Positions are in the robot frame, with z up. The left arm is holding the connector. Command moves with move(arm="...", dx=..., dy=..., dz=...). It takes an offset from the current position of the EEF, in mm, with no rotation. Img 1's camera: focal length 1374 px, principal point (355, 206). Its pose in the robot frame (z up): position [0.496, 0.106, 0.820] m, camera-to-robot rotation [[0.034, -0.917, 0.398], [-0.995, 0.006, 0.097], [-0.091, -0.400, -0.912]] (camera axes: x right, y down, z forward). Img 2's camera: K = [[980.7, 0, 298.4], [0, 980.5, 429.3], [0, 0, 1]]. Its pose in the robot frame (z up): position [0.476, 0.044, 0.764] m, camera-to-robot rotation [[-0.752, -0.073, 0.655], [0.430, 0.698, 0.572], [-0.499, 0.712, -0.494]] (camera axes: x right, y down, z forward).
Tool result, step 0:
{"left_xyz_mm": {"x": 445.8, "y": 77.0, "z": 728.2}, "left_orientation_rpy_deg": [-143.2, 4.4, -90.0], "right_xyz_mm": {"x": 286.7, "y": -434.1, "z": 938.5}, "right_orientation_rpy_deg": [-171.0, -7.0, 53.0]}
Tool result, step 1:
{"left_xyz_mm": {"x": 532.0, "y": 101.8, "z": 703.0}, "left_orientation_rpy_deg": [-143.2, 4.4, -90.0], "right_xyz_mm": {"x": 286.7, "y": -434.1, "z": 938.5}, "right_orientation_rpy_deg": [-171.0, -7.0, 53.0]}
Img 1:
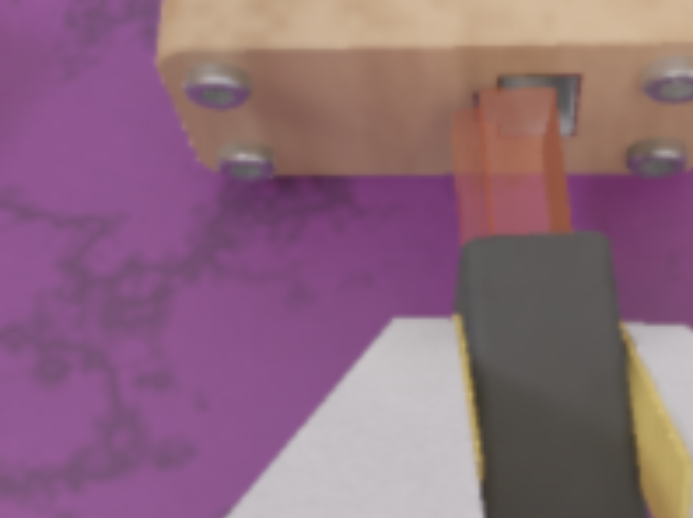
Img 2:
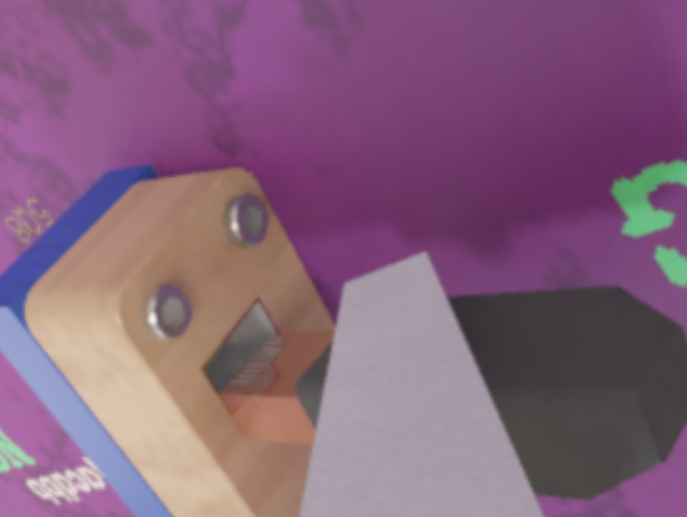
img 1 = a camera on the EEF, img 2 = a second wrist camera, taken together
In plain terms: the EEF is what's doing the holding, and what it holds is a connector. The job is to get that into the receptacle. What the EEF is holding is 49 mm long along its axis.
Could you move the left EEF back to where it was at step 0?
move(arm="left", dx=-86.2, dy=-24.8, dz=25.2)
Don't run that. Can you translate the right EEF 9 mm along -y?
move(arm="right", dx=0.0, dy=-9.0, dz=0.0)
